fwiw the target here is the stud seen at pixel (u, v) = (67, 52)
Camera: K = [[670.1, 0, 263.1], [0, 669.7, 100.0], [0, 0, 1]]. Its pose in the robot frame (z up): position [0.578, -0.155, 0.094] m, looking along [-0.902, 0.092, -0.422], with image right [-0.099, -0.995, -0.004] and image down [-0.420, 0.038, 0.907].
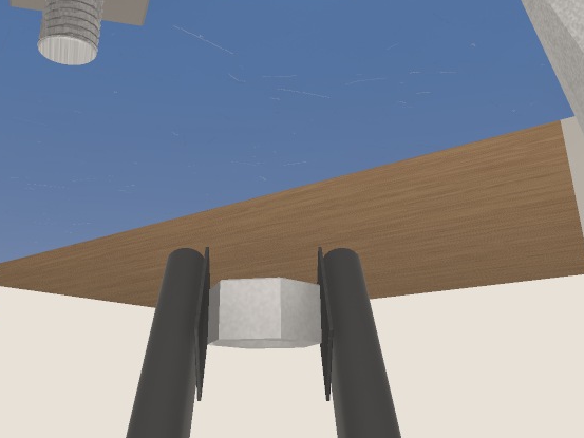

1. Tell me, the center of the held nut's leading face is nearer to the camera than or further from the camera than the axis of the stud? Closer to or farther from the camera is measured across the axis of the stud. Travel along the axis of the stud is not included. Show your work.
Leading end at (263, 287), stud at (67, 52)
Gap along the axis ≈ 44.3 mm
Pushed straight on, it lands at (264, 78)
Its miss has a component of 11.1 px further from the camera
Scale that way ≈ 2.2 px/mm
Offset = 11.1 / 2.2 = 5.0 mm
Final answer: Further
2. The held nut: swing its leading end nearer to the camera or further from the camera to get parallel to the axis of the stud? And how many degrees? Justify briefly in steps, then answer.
If it were straight, the held nut would be seen about 81° from end-on
It's seen about 81° from end-on
Its tail end leans 81 - 81 = 0°
Final answer: 0 deg
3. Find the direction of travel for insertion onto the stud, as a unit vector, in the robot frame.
[0.00, 0.00, -1.00]
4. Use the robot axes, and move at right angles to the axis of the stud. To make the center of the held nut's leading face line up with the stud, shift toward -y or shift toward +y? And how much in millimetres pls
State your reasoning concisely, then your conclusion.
Move to the right ≈ -41.3 mm, along [-0.26, -0.97, 0.00]
Move further from the camera ≈ -5.1 mm, along [-0.97, 0.26, 0.00]
y: -41.3 × -0.97 + -5.1 × 0.26 = 38.7 mm
Final answer: 38.7 mm +y
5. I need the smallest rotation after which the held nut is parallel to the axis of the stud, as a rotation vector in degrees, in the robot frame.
[0, 0, 0]
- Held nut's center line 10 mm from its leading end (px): (263, 342)
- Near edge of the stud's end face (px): (64, 38)
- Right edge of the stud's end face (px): (96, 54)
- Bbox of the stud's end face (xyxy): [37, 38, 96, 65]
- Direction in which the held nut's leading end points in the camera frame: [0.00, -0.91, 0.42]
